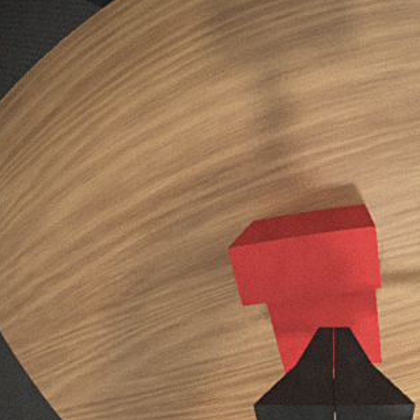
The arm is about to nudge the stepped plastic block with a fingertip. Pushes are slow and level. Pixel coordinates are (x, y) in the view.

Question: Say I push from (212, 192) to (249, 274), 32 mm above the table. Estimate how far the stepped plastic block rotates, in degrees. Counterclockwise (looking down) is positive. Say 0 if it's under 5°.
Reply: 20
